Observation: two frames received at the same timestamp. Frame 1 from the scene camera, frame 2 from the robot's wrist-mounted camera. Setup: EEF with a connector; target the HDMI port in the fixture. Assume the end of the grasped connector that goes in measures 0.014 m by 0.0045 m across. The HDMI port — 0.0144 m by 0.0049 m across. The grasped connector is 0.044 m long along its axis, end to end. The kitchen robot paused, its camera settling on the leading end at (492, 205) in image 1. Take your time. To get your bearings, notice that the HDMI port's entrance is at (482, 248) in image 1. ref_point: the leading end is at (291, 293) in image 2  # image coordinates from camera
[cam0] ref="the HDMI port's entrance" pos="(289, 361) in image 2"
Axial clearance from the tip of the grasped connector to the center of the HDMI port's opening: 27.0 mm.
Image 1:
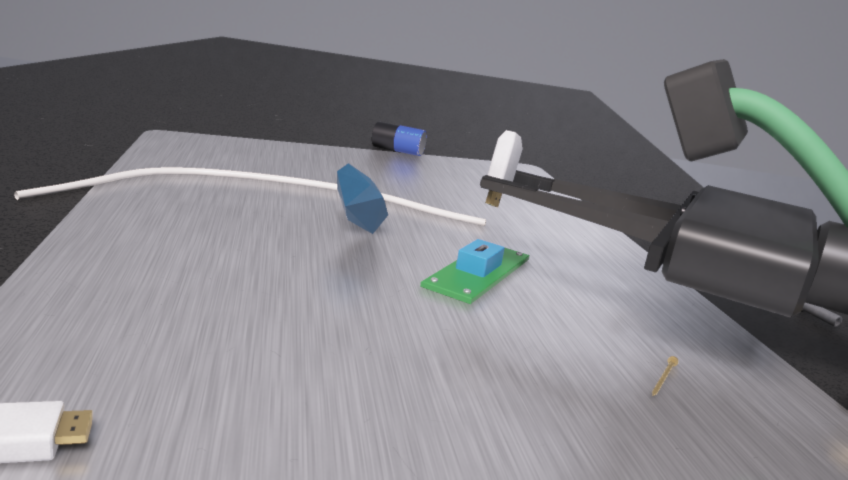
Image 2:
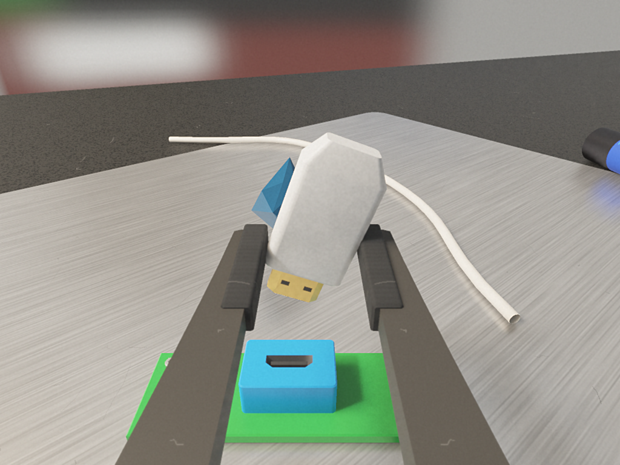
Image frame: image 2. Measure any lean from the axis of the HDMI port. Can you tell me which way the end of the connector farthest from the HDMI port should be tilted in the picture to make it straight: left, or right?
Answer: Left
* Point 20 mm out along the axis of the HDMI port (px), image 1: (487, 216)
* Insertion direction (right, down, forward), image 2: [0.00, 0.87, 0.50]
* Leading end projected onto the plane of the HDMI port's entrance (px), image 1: (484, 248)
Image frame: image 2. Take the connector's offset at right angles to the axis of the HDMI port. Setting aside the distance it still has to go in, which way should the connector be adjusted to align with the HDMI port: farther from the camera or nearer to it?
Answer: Farther
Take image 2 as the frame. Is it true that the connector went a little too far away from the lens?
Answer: No
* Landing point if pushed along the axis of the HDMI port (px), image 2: (293, 363)
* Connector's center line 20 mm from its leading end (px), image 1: (501, 172)
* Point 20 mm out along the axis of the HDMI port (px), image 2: (287, 310)
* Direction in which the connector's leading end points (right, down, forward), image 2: [-0.34, 0.82, 0.46]
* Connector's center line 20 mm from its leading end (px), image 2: (317, 232)
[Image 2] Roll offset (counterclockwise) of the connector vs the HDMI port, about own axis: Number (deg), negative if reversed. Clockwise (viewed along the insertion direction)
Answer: 0
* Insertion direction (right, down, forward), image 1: [-0.14, 0.93, 0.34]
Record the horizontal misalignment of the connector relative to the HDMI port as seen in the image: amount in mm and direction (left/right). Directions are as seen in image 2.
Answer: 1 mm right
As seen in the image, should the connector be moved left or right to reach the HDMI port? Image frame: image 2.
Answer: Left
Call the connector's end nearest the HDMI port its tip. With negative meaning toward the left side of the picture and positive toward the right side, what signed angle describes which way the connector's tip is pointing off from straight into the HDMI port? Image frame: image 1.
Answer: -6°
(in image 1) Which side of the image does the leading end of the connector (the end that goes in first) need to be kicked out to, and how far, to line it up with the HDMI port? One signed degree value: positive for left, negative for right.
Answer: -6°
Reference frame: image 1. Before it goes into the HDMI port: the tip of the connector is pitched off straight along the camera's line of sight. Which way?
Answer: Toward the lens
